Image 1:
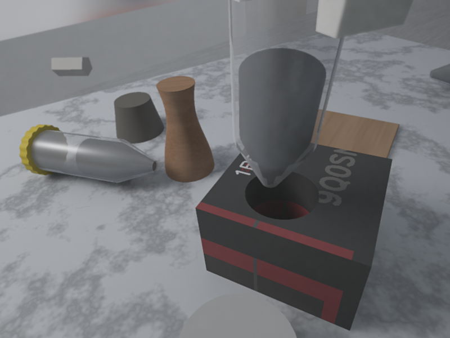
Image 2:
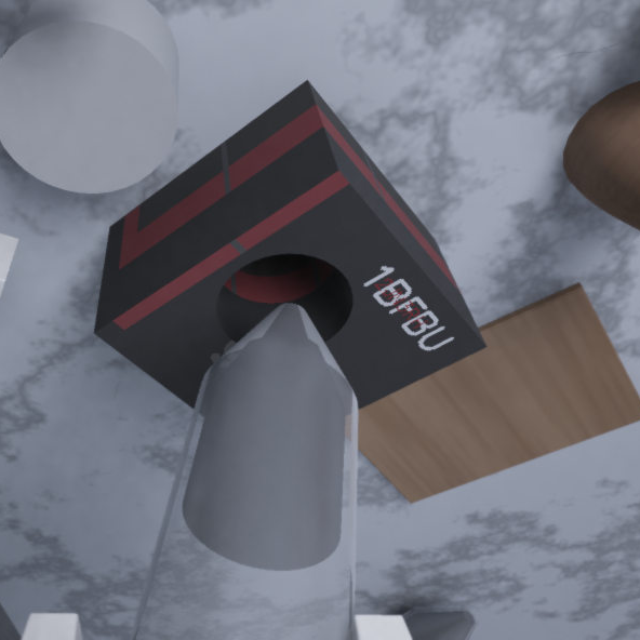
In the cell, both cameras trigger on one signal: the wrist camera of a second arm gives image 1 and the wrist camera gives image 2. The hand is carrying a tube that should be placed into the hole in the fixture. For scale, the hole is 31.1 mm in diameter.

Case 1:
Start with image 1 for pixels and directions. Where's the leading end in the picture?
(270, 180)
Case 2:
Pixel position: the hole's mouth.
(281, 192)
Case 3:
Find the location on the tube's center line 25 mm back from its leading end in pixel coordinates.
(274, 135)
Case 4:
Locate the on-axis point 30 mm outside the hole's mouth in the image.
(284, 131)
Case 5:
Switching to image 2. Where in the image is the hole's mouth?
(284, 307)
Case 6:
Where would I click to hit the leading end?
(290, 316)
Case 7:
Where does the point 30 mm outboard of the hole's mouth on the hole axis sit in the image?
(302, 412)
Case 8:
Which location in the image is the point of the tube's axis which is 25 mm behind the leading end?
(277, 402)
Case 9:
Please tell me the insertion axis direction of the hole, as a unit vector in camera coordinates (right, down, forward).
[0.01, -0.61, 0.79]
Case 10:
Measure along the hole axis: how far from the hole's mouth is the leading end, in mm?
9.0 mm
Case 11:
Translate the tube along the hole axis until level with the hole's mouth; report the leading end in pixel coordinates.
(285, 288)
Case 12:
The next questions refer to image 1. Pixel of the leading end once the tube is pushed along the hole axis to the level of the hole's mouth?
(269, 197)
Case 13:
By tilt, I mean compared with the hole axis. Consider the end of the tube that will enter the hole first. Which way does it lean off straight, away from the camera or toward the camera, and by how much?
Away from the camera, 13°
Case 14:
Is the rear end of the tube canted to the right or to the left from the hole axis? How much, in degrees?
Right, 3°
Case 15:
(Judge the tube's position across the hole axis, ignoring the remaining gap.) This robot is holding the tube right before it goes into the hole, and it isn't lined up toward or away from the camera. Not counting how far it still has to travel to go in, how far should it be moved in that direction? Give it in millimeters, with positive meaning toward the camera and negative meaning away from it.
-3.0 mm
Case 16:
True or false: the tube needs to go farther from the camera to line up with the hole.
True
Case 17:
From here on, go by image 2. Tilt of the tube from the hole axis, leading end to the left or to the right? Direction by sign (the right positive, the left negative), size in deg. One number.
12
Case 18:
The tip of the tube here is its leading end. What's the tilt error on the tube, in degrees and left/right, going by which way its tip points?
12° right
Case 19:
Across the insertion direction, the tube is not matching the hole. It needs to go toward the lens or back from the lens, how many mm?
Back from the lens, 5.6 mm.
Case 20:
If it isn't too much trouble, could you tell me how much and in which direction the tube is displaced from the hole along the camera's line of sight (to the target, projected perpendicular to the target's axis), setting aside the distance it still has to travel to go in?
5.6 mm toward the camera
